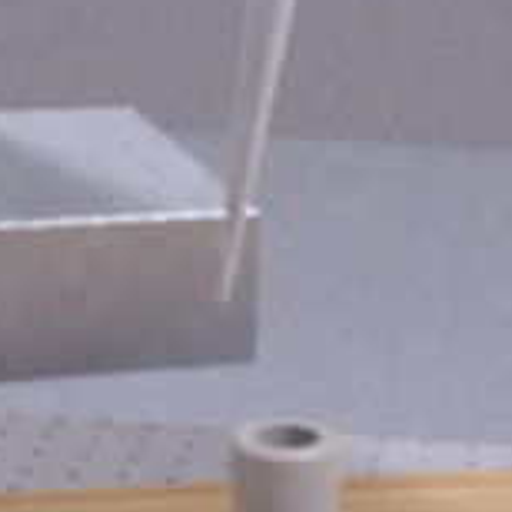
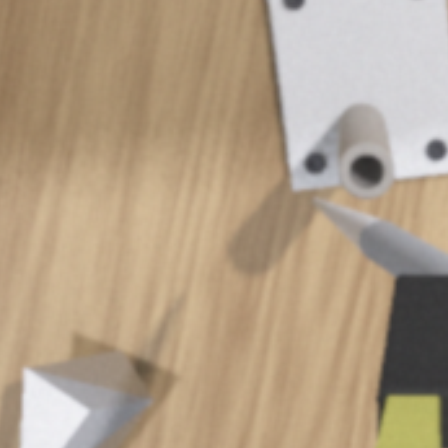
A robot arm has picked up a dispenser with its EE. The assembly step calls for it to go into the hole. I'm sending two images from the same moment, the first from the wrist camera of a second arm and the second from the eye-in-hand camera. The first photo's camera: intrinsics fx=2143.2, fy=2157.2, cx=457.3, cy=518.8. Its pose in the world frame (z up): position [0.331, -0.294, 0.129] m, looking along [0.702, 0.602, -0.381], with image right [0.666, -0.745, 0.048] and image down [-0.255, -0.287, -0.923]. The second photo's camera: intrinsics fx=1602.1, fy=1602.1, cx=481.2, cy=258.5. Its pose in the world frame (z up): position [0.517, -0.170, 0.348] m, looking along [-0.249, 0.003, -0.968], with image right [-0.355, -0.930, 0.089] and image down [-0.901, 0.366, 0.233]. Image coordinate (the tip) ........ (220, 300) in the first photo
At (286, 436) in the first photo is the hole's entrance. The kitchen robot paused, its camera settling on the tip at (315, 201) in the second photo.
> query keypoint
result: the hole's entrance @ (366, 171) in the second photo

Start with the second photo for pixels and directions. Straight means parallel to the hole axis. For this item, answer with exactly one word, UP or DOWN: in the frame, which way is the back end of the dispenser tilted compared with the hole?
UP

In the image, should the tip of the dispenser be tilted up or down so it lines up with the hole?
up

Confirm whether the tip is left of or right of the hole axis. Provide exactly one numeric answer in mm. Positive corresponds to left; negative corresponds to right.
9.4

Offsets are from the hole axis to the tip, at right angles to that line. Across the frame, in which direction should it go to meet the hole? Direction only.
right

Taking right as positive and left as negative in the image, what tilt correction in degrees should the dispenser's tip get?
11°

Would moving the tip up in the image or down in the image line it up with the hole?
Up

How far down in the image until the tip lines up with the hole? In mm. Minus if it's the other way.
-3.2

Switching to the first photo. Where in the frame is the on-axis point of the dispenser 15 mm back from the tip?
(244, 156)

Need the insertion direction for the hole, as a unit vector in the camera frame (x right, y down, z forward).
[-0.05, 0.92, 0.38]

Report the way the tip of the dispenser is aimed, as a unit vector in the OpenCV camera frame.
[-0.21, 0.84, 0.50]

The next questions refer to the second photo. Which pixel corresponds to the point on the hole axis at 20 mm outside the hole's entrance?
(369, 192)

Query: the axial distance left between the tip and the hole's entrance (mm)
11.1 mm

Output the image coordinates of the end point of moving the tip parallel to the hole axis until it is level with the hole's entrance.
(315, 189)

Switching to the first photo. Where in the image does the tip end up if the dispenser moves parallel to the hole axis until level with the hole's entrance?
(219, 409)

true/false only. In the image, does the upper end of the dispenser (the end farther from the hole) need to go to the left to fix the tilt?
true

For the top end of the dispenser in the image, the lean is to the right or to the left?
right
